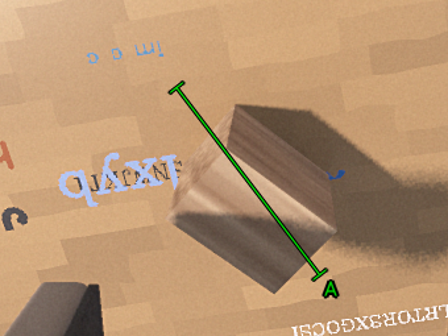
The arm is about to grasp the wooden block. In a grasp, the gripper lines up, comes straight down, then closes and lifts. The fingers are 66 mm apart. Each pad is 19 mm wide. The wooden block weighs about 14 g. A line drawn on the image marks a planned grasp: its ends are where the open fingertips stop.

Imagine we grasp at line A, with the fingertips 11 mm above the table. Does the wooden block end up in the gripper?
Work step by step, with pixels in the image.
Open fingertips: [176, 87] and [319, 274]
Way in: clear.
The fingers overlap it by 19 mm from their tips.
Width at the pads: 37 mm
Once gripped, the pads press on it head-on.
Weight: about 14 g
Center of mass: [254, 194], 0 mm horizontally from the middle of where it's gripped
The pads can hold that.
Answer: Yes.
